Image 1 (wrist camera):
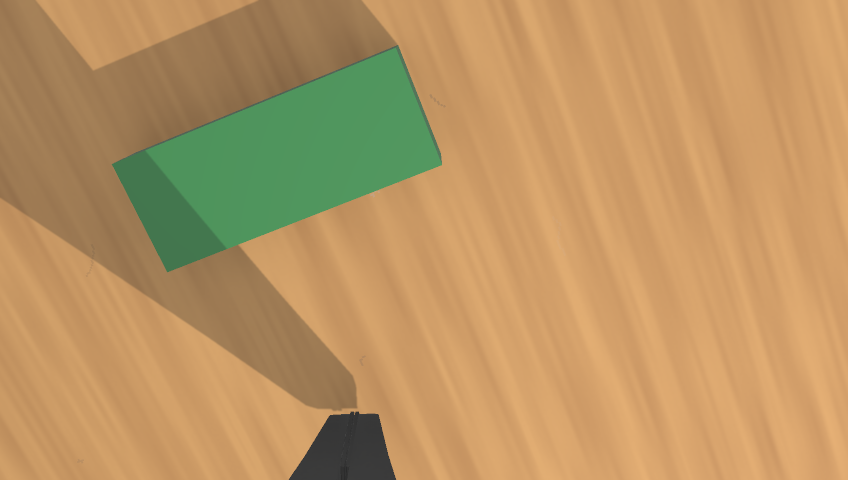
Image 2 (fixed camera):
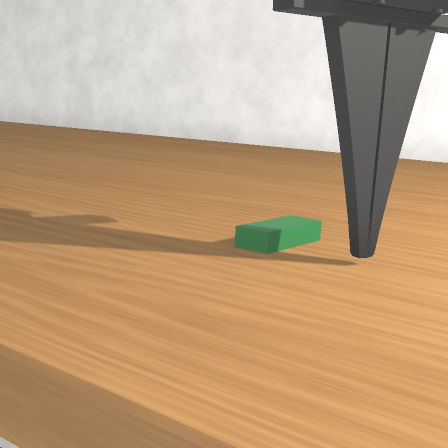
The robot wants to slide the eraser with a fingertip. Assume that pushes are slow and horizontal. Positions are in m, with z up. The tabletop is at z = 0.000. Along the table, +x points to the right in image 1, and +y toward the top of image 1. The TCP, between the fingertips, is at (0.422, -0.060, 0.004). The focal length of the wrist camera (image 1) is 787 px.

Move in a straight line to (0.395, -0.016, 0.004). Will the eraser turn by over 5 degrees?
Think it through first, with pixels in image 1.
The push goes from (355, 425) to (196, 202).
In image 1, it goes mostly up.
The center of mass is at (282, 158).
The push's line passes left of the center of mass.
Pushing up, left of the center of mass, turns it clockwise.
Answer: Yes

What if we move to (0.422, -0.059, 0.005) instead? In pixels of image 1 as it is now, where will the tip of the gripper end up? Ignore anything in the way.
(352, 421)
